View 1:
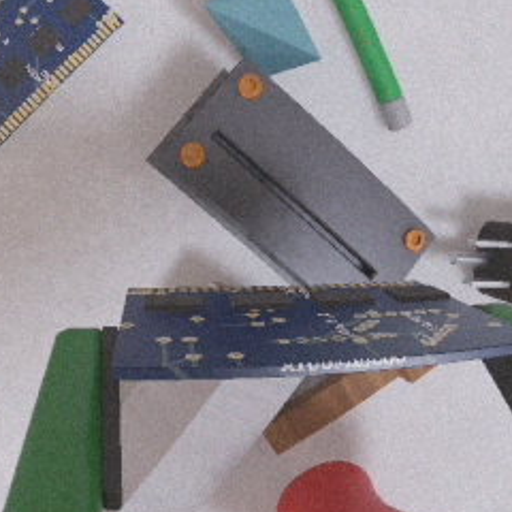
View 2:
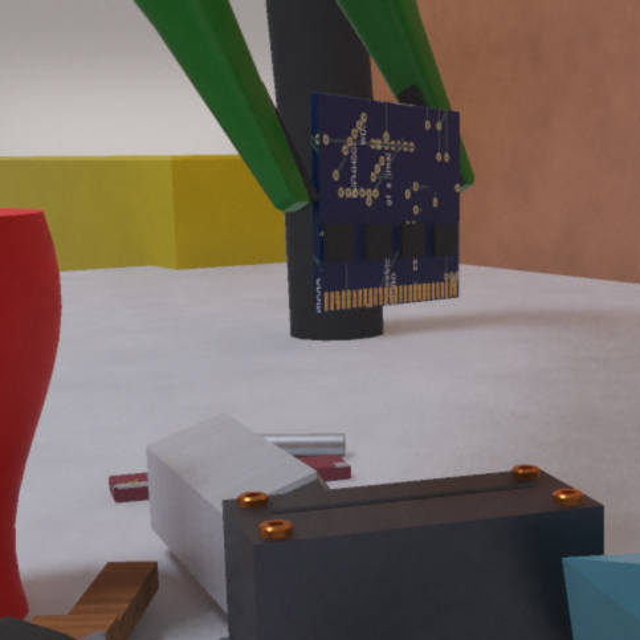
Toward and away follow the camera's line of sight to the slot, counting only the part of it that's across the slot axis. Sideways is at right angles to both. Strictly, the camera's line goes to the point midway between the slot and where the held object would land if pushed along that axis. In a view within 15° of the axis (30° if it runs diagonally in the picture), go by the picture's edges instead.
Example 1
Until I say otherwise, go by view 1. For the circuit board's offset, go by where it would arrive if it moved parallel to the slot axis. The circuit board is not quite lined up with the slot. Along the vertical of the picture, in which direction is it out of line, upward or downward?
Downward

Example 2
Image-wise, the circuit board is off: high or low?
Low

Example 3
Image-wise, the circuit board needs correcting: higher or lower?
Higher

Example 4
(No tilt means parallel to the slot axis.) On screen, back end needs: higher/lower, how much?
Higher, 1.9°

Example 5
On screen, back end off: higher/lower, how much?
Lower, 1.9°

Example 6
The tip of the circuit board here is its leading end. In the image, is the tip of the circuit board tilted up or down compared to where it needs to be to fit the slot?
up

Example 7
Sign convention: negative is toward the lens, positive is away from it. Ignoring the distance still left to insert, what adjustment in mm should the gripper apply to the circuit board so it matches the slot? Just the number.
9.1

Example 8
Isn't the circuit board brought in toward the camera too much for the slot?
Yes

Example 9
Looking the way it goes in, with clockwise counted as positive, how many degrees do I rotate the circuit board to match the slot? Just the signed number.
+40.6

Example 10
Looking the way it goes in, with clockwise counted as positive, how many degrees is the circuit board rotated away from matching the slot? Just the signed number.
-40.6

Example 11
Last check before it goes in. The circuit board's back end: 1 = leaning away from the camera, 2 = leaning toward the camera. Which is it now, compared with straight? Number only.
2

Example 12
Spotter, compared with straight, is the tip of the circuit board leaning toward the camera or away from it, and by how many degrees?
Away from the camera, 2.4°

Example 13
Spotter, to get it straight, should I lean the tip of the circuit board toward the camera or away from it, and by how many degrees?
Toward the camera, 2.4°
